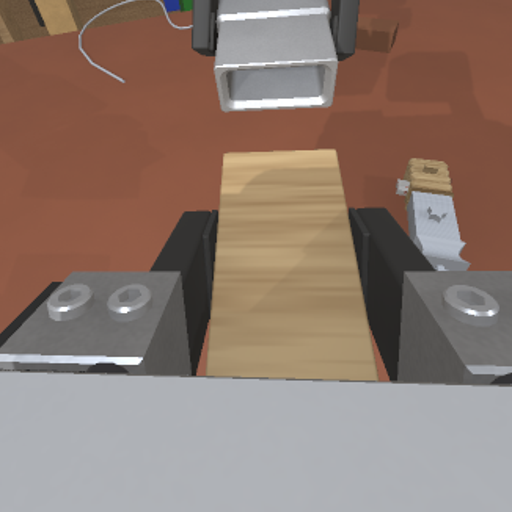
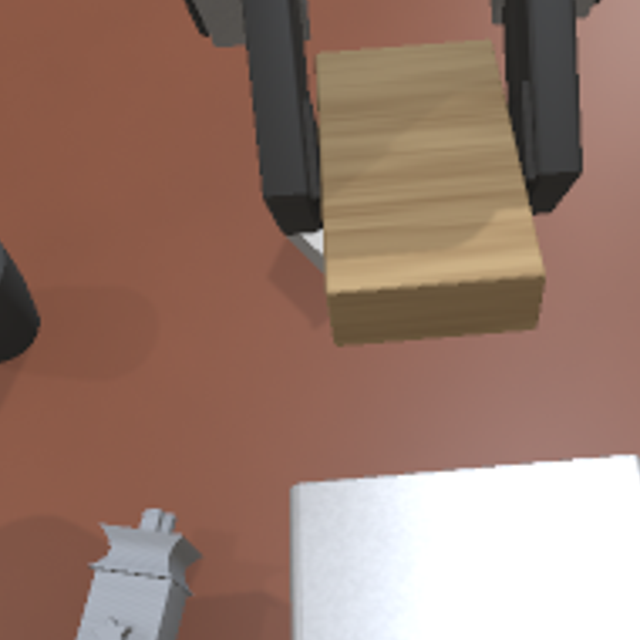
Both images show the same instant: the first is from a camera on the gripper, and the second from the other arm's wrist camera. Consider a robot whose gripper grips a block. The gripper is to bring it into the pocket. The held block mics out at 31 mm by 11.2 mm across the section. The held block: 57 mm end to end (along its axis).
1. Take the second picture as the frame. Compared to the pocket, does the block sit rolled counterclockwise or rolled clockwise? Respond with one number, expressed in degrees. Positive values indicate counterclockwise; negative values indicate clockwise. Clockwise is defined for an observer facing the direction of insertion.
0
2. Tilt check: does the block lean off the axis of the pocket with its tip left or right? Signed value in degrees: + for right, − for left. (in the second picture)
0
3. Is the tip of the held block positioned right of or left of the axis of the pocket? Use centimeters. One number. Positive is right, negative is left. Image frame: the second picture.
0.0
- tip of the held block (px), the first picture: [279, 163]
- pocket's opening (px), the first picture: [275, 88]
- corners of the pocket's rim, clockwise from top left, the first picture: [225, 74], [326, 69], [322, 100], [229, 105]
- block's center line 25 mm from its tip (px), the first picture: [283, 243]
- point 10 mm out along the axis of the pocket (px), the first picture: [276, 107]
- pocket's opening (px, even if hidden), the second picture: [462, 512]
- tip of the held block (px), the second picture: [436, 313]
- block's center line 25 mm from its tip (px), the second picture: [420, 196]
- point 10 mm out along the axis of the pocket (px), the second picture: [453, 445]
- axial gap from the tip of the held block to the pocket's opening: 3.3 cm
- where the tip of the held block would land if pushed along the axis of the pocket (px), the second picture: [462, 512]
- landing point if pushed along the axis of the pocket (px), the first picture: [275, 88]
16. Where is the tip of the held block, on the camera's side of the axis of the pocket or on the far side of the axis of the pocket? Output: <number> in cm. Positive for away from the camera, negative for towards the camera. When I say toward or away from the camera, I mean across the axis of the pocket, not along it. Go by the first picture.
0.0
